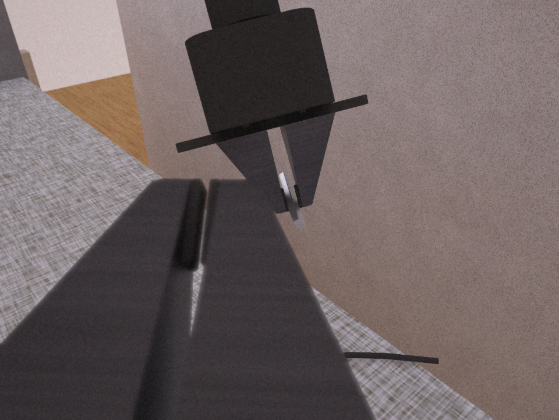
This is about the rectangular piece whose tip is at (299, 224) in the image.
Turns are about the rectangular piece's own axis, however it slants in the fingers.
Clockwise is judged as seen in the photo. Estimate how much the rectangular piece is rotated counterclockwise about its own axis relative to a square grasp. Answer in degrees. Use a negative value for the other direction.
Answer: 25.3
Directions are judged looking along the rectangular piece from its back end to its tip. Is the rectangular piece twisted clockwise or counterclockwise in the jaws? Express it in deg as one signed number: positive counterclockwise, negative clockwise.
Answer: -25.3
